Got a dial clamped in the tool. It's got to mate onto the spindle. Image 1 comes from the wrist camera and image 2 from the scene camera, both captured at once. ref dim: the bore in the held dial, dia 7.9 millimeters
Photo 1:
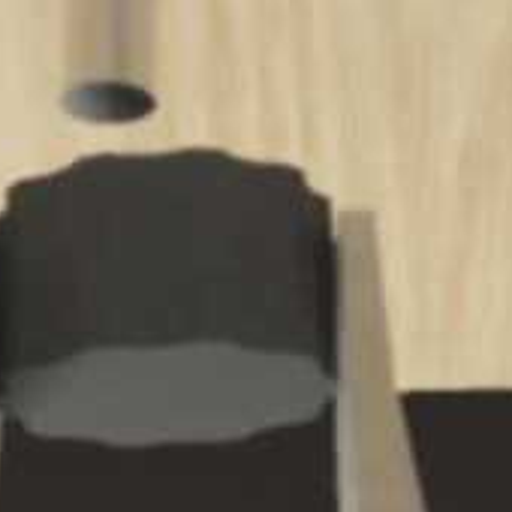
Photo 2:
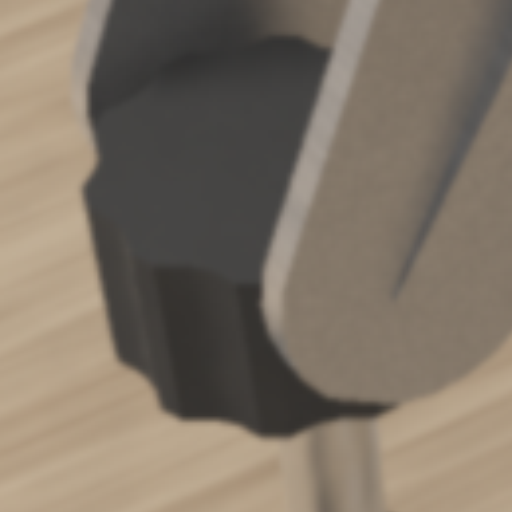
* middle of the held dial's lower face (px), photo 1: (162,212)
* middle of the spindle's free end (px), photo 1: (107,103)
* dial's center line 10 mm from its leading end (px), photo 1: (166,339)
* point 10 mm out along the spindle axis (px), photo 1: (104,224)
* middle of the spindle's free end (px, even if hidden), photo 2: (318,344)
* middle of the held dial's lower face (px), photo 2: (292,311)
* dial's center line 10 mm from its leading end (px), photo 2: (275,205)
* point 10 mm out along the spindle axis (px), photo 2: (307,235)
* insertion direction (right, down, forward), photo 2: [0.01, 0.69, 0.72]
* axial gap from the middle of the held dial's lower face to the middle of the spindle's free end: 7.4 mm
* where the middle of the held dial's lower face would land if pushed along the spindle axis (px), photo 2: (301,392)
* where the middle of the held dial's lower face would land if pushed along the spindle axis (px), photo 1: (163,124)

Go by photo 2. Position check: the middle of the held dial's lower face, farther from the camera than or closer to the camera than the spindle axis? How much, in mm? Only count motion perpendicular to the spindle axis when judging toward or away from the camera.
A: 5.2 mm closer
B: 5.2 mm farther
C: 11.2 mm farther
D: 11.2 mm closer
A

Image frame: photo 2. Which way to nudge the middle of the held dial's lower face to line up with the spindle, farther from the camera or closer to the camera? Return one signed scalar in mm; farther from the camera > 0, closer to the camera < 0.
5.2

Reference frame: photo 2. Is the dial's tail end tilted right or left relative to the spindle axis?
left

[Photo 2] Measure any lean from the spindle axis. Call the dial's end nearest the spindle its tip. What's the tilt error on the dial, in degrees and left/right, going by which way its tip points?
2° right

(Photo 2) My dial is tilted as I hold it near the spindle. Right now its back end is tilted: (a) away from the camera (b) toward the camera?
b

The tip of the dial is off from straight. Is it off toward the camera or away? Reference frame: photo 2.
away

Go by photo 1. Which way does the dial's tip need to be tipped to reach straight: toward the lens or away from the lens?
Away from the lens, by 3°.
